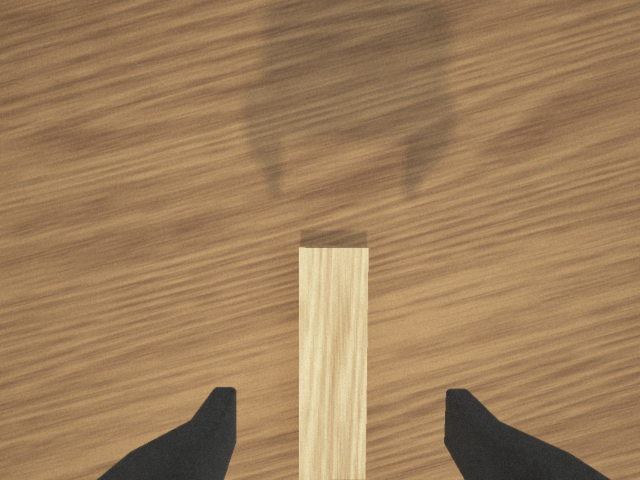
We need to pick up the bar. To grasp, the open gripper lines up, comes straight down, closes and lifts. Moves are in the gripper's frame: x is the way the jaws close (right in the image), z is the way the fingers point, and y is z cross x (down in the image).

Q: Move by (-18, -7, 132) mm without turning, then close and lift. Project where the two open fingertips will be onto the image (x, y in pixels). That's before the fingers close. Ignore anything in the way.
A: (243, 302) and (353, 303)

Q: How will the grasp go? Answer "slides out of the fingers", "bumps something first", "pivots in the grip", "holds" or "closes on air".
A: bumps something first

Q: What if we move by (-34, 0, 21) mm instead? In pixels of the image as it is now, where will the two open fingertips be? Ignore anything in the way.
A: (154, 388) and (337, 390)

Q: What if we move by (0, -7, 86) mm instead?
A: (265, 323) and (396, 325)

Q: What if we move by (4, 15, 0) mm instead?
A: (247, 460) and (454, 461)

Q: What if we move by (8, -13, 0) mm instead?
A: (261, 378) and (470, 380)
